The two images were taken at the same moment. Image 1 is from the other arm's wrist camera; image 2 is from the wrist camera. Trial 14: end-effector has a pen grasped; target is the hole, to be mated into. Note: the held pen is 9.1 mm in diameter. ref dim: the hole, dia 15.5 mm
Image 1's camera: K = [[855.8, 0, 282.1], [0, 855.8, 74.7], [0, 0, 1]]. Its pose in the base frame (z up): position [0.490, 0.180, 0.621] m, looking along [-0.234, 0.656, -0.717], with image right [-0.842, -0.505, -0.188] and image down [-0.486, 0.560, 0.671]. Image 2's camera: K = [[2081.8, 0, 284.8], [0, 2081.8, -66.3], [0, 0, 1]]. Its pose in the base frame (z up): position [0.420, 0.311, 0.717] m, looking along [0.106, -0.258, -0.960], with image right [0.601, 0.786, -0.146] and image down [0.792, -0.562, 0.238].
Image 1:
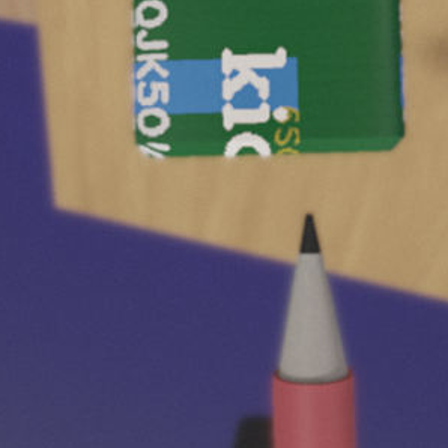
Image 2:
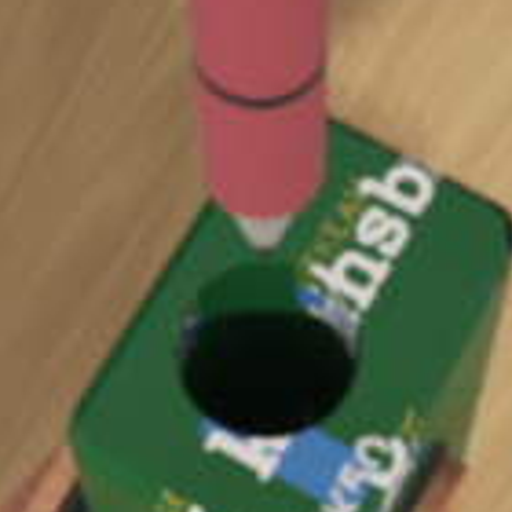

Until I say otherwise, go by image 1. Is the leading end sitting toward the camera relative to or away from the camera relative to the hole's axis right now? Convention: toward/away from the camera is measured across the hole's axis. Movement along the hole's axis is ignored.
Away

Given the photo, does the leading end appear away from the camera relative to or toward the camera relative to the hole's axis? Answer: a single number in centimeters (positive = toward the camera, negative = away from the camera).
-0.5

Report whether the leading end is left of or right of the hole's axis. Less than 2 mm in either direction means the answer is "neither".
Right

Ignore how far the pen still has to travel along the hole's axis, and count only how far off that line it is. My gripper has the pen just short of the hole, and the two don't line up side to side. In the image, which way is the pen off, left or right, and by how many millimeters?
Right, 3 mm

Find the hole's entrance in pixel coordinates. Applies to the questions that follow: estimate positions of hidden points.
(282, 150)

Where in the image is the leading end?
(309, 212)

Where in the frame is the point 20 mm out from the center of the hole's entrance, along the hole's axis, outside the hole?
(287, 337)

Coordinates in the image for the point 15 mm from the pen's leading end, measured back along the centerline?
(312, 347)

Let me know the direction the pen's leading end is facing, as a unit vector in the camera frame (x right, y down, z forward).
[-0.02, -1.00, 0.06]

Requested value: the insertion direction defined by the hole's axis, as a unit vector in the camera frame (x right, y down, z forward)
[-0.03, -1.00, 0.06]

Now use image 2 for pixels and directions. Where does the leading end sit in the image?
(264, 252)

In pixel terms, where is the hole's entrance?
(267, 348)

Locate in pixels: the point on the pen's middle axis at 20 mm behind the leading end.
(262, 151)

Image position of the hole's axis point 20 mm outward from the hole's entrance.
(265, 258)

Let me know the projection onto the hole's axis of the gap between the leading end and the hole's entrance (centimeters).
0.7 cm

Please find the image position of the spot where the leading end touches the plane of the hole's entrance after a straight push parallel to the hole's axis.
(265, 284)

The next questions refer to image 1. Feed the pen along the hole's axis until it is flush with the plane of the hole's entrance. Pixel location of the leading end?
(307, 148)

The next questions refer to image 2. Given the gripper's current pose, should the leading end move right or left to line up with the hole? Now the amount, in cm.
0.0 cm
